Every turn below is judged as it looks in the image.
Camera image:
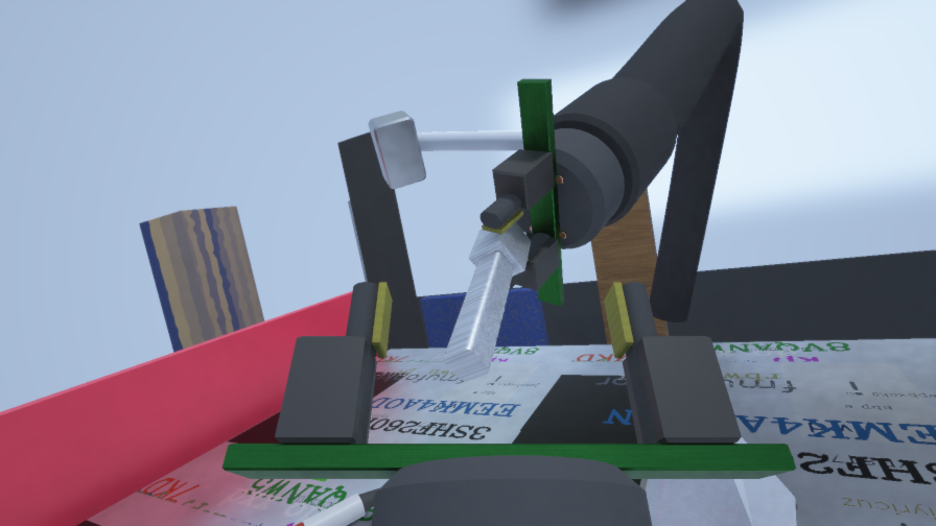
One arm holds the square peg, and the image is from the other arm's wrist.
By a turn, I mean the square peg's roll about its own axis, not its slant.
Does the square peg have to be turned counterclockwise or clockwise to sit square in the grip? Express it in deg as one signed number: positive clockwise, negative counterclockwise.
29.4
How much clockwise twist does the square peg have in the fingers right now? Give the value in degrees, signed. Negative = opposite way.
-29.4
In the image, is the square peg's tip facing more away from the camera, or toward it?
Toward
